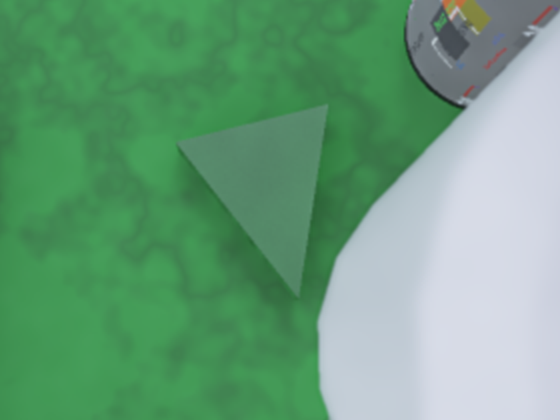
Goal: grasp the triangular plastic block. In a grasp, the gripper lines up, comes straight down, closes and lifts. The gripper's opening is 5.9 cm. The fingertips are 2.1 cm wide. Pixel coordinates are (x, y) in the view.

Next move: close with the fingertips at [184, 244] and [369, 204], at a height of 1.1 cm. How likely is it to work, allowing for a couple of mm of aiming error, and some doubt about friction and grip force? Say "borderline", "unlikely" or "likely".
likely
